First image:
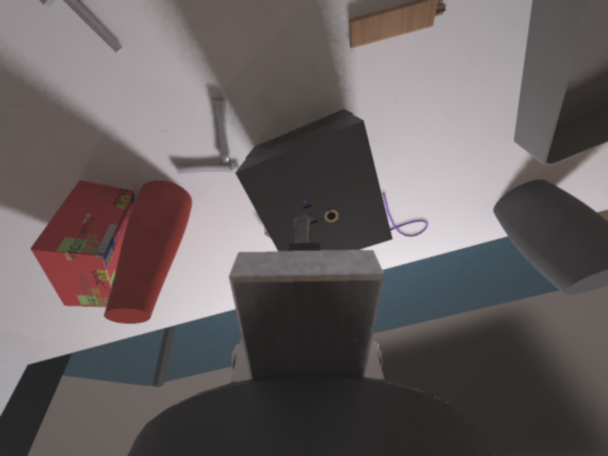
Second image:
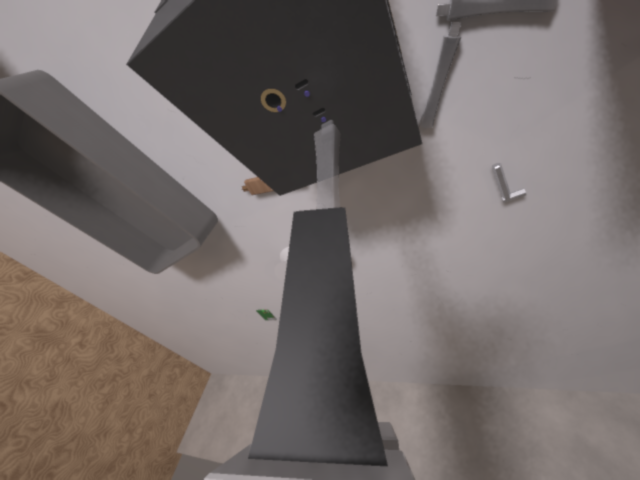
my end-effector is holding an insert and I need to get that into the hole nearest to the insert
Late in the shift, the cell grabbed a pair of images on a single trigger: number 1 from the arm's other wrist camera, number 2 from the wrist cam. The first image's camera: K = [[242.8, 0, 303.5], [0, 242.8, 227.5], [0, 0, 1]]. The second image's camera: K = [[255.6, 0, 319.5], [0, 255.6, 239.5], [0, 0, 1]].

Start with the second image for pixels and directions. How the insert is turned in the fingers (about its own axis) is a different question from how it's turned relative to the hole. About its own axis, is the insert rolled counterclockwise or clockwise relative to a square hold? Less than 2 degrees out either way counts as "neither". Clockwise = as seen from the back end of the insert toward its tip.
counterclockwise

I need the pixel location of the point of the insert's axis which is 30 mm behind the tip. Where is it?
(327, 183)

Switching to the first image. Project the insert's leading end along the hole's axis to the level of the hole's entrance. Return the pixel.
(302, 208)

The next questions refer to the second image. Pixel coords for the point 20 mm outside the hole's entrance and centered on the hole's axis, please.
(318, 147)

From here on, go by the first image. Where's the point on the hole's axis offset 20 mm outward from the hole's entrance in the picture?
(307, 220)

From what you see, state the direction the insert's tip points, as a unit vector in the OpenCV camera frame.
[-0.01, -0.52, 0.85]

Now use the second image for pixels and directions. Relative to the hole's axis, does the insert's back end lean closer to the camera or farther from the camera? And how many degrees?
closer, 1.3 degrees

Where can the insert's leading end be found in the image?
(327, 123)

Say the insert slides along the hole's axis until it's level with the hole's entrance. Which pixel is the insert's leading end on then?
(327, 107)

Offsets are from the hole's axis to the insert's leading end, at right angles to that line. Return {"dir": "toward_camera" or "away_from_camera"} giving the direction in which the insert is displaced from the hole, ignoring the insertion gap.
{"dir": "toward_camera"}

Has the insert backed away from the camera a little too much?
No

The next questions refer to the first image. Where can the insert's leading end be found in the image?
(302, 214)

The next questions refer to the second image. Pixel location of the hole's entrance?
(319, 112)

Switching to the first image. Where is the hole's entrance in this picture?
(307, 206)

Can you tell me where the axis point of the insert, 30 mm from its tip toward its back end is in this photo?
(302, 240)
